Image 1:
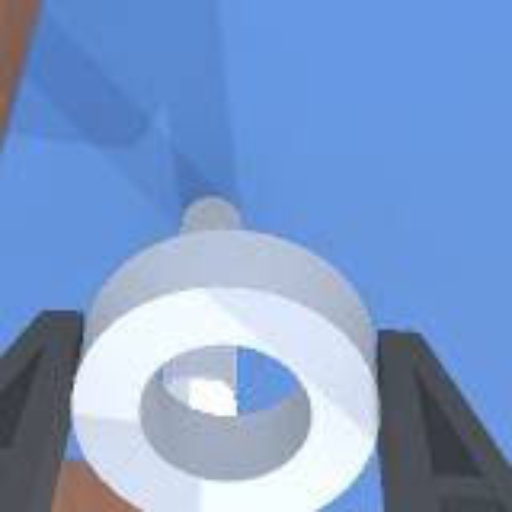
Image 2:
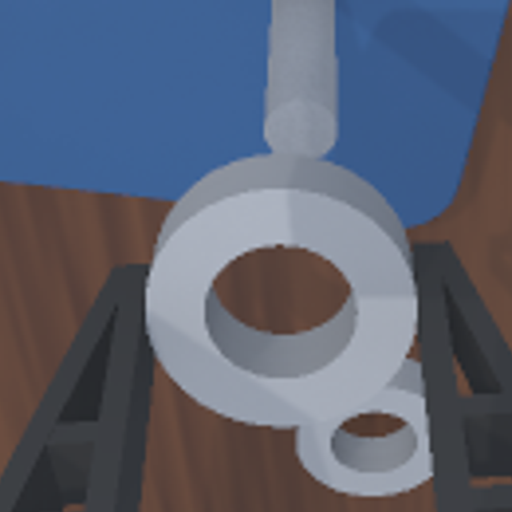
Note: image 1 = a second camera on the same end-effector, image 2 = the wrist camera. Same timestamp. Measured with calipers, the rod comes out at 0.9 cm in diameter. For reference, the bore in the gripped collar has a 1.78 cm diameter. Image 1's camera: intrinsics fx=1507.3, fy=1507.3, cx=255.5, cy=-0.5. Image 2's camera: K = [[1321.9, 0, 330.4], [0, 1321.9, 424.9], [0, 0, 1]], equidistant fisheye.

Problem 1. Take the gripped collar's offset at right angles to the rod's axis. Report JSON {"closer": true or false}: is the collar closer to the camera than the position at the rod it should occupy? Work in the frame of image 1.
{"closer": true}
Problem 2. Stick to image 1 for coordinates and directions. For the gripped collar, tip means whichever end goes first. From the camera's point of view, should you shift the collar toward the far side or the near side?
The far side
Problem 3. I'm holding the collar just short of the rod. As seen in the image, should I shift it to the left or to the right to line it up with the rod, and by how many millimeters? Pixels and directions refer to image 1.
To the left, 3.2 mm
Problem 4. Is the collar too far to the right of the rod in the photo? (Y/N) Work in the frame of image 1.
Y
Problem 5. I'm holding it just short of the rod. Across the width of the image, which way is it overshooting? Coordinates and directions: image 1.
To the right.
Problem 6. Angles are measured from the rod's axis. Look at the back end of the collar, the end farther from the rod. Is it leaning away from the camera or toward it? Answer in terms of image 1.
Away
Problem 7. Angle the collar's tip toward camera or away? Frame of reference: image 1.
away
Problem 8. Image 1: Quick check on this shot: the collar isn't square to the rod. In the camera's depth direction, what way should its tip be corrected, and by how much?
Away from the camera, 10°
